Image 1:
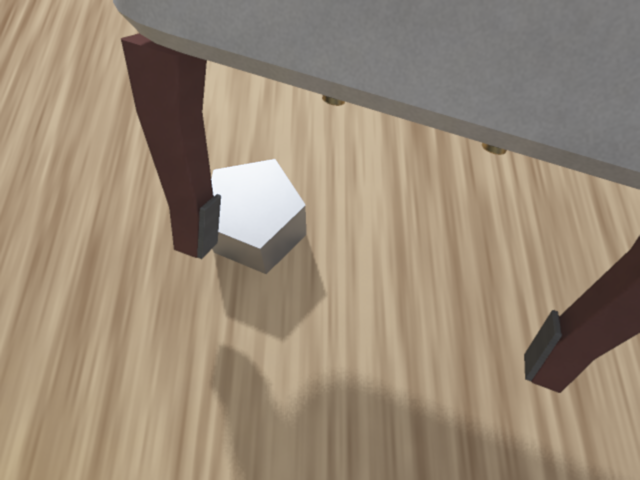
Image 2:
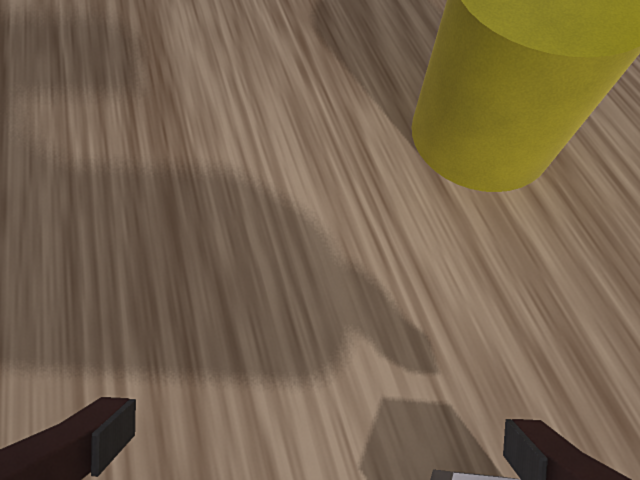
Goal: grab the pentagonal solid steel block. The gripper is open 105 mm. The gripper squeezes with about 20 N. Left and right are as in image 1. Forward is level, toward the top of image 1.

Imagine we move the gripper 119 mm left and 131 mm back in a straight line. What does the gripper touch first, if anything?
The cylinder
